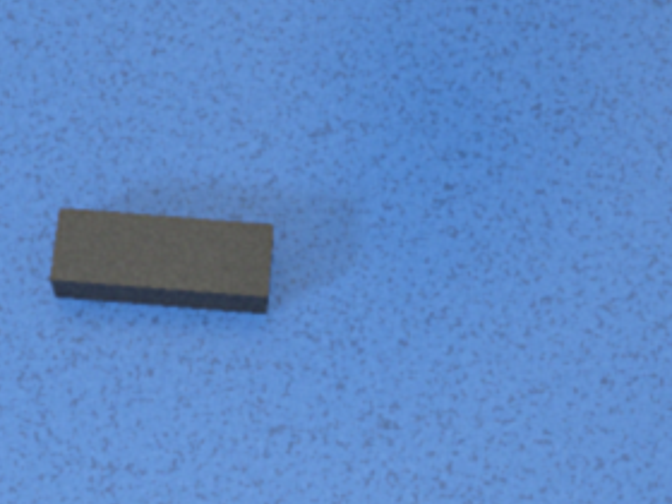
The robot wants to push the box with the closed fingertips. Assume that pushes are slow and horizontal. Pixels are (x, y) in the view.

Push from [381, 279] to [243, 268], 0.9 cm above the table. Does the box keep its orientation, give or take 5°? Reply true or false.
true
